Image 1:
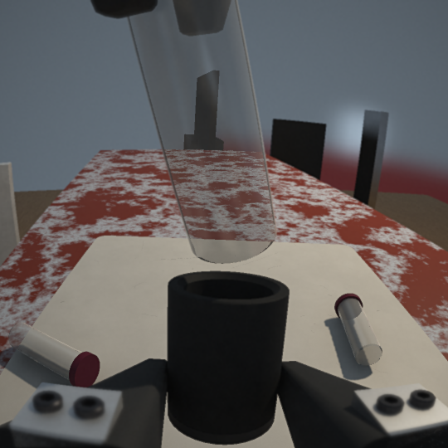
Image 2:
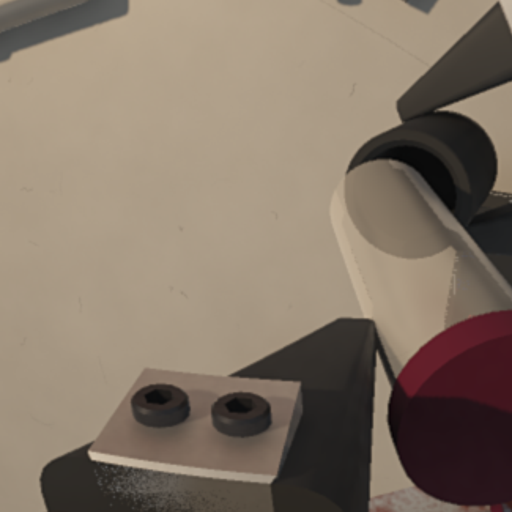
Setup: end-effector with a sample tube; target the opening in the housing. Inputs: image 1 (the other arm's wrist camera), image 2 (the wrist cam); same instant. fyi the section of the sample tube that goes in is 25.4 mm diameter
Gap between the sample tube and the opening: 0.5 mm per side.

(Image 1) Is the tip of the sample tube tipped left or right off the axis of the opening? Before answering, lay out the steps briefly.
Tip at (233, 239)
50 mm back along its center line: (194, 65)
If it were straight, that would be at (244, 70)
The difference has a component of 44.4 px left
At about 3.78 px/mm, that's 44.4 / 3.78 = 11.7 mm
Its back end leans asin(11.7 / 50) = 14° that way, so its tip points right
Answer: right
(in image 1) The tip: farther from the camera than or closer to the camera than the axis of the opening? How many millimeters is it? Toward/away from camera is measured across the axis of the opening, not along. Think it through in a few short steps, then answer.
Image 1: tip at (233, 239), opening at (228, 284)
Image 2: tip at (380, 207), opening at (406, 195)
Let g be the gap along the axis, d the offset away from image 1's camera, and s the offset to the right in image 1
s ≈ 0.6 mm
In image 1 it looks 13.2 mm out along the axis: 0.97 g + 0.25 d = 13.2
In image 2 it looks 6.7 mm out along the axis: 0.36 g + 0.85 d - 0.39 s = 6.7
Solving: g = 12.9 mm, d = 2.7 mm
Answer: 2.7 mm farther
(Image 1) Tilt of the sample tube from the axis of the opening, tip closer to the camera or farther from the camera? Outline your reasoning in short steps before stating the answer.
If it were straight, the sample tube would be seen about 83° from end-on
It's seen about 57° from end-on
Its back end leans 83 - 57 = 26° closer to the camera, so its tip points farther from the camera
Answer: farther
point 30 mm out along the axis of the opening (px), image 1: (235, 179)
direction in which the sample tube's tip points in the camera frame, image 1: [0.19, 0.81, 0.55]
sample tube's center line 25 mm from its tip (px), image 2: (403, 248)
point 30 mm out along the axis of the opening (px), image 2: (368, 226)
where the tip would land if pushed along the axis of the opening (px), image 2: (396, 195)
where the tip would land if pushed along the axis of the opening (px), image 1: (231, 282)
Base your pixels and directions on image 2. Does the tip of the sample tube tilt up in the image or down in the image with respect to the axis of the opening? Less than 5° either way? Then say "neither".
up
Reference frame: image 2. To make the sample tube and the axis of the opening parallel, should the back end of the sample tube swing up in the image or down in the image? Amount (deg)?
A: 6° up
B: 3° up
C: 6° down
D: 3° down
A
